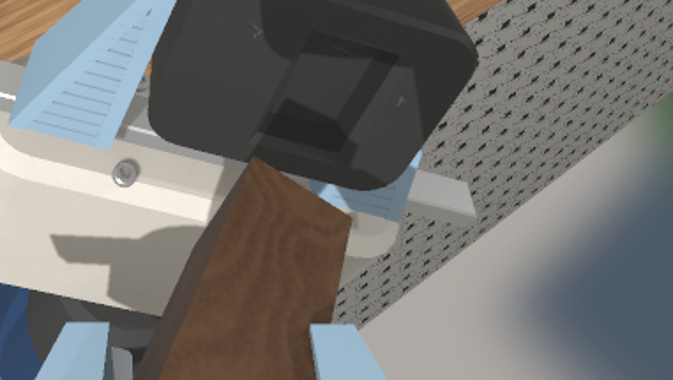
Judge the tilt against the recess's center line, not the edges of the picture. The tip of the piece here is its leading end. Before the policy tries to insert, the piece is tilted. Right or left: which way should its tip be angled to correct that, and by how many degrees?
Left, 20.9 degrees

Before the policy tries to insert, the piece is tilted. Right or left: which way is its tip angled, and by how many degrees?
Right, 20.9 degrees

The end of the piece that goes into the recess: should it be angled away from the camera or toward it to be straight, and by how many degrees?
Toward the camera, 8.8°

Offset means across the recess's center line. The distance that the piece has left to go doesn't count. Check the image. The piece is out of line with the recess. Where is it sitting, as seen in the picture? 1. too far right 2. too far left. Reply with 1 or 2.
2

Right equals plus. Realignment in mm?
11.4 mm

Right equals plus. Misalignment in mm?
-11.4 mm

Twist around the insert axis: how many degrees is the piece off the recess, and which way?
2.1°, clockwise
